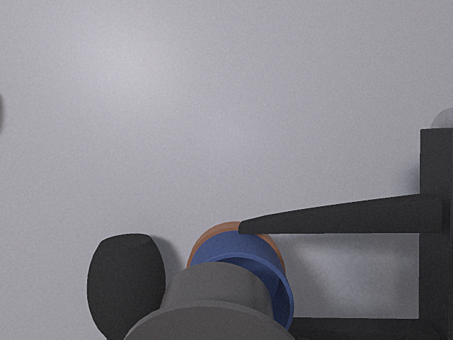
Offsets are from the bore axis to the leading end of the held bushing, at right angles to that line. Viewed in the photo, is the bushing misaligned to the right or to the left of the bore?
Left

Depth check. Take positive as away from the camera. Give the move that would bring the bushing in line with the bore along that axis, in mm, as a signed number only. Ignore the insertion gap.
+3.2

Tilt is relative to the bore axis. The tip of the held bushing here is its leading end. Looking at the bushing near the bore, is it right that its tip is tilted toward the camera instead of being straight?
Yes

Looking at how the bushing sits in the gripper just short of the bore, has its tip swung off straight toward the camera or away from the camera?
Its tip has swung 13° toward the camera.

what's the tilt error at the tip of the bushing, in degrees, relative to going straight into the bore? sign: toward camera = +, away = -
+13°
